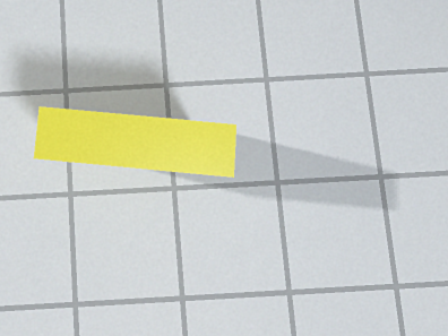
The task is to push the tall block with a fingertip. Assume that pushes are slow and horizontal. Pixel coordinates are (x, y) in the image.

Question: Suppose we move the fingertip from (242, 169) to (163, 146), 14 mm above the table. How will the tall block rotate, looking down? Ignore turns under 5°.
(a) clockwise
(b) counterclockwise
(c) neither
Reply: c
